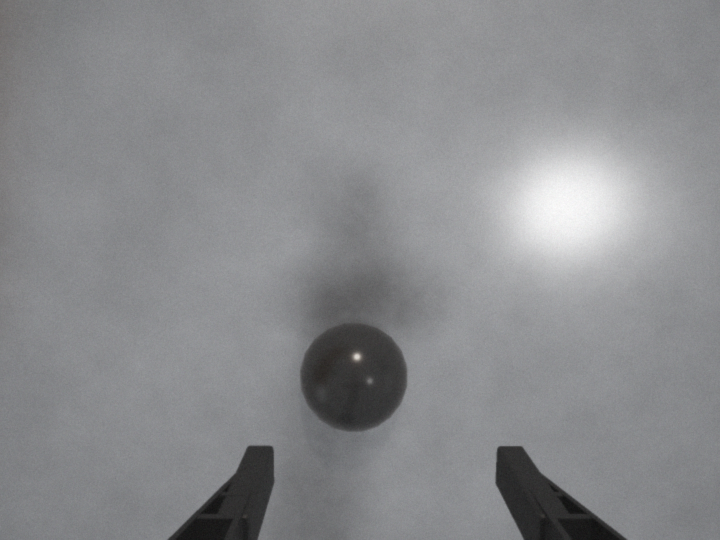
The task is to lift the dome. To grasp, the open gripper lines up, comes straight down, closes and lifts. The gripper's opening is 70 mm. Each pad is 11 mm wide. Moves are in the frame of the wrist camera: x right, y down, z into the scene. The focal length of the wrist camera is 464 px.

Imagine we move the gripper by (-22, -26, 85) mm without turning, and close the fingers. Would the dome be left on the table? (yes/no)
yes
